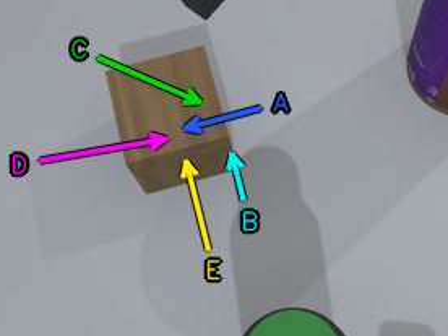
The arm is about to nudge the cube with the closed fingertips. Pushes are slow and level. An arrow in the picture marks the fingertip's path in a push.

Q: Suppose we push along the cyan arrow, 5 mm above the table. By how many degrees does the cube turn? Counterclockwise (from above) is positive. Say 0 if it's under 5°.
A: 22
